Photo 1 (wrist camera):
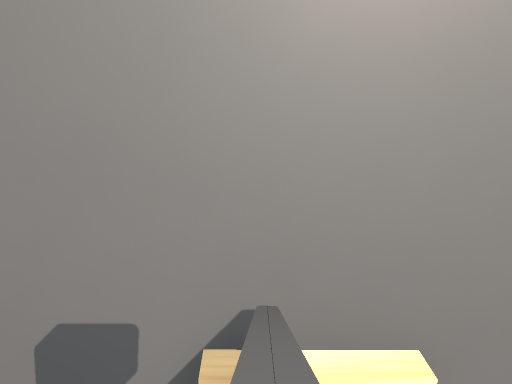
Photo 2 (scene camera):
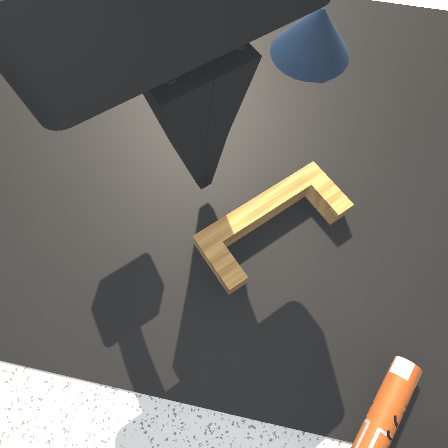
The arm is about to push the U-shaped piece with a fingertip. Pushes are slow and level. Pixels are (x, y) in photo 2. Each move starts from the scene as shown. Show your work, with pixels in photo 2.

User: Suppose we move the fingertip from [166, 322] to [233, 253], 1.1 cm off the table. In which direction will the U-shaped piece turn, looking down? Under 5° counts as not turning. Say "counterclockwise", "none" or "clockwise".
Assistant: Center of mass: [267, 217]
The line of the push goes through the center of mass.
That leaves almost no lever to turn it.
Answer: none

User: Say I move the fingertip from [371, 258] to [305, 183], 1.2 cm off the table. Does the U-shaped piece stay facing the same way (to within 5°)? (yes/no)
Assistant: Center of mass: [267, 217]
Looking along the push, its line passes 4.1 cm right of the center of mass.
Pushing on the right turns it counterclockwise.
Answer: no

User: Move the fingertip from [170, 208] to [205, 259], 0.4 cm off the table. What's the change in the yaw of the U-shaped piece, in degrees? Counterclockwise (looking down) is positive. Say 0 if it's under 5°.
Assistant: Center of mass: [267, 217]
Looking along the push, its line passes 5.5 cm right of the center of mass.
Pushing on the right turns it counterclockwise.
Answer: 13

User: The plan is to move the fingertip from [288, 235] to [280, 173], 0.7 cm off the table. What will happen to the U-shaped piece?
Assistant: Center of mass: [267, 217]
Looking along the push, its line passes 1.5 cm right of the center of mass.
Pushing on the right turns it counterclockwise.
Answer: It slides, and turns counterclockwise by about 20° (seen from above).

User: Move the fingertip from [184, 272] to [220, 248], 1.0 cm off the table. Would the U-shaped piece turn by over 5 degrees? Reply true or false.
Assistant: Center of mass: [267, 217]
The line of the push goes through the center of mass.
That leaves almost no lever to turn it.
Answer: false

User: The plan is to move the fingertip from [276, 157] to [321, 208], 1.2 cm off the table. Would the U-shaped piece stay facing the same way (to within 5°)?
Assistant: Center of mass: [267, 217]
Looking along the push, its line passes 3.7 cm left of the center of mass.
Pushing on the left turns it clockwise.
Answer: No.
